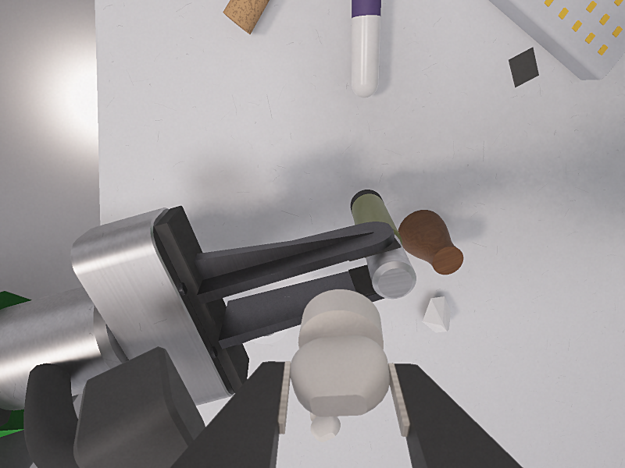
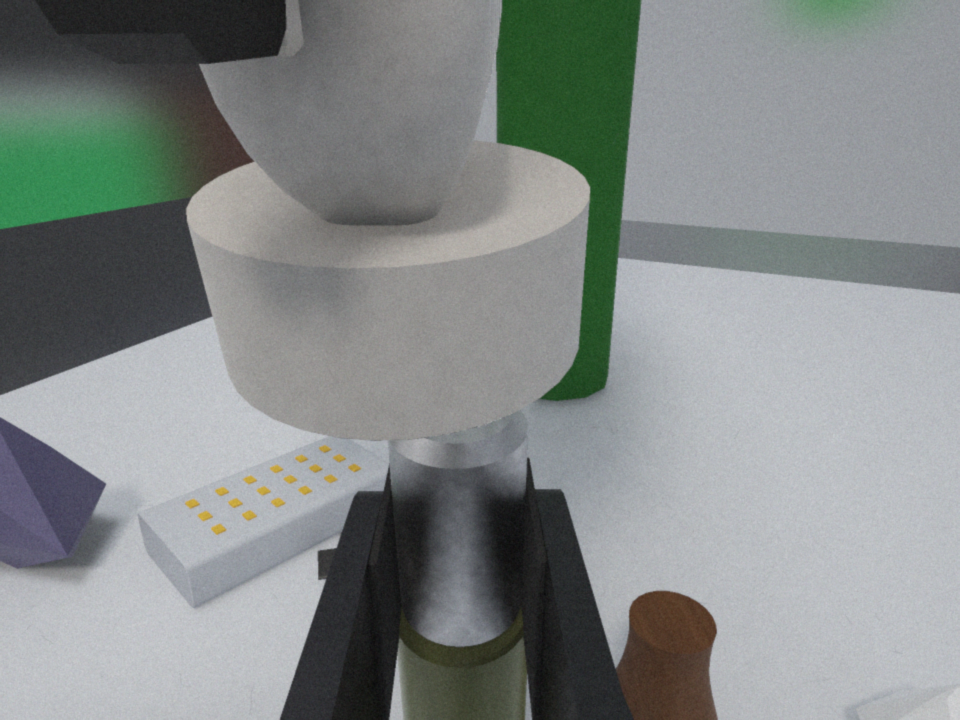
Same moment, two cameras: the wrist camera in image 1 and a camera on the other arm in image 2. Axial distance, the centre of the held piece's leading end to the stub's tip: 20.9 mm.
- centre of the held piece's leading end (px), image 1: (341, 321)
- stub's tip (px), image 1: (395, 283)
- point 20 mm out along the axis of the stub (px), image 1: (406, 314)
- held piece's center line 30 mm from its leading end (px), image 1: (338, 394)
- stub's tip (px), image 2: (457, 411)
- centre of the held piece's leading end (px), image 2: (406, 334)
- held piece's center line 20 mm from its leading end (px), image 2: (381, 47)
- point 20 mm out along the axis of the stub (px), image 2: (453, 252)
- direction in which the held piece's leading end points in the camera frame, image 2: [0.02, 0.84, 0.54]
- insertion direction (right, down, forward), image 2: [0.00, 0.88, 0.47]
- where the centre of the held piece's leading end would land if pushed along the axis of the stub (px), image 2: (419, 540)
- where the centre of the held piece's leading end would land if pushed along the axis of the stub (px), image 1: (338, 288)

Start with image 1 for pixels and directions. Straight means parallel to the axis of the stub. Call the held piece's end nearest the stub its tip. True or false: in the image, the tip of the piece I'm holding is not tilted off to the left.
True

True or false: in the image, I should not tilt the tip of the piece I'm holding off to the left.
False

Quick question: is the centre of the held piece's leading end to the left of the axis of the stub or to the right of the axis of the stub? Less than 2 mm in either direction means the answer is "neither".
left

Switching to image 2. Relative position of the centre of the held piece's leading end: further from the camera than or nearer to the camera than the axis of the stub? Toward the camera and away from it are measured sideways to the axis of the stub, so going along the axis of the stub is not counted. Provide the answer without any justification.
nearer
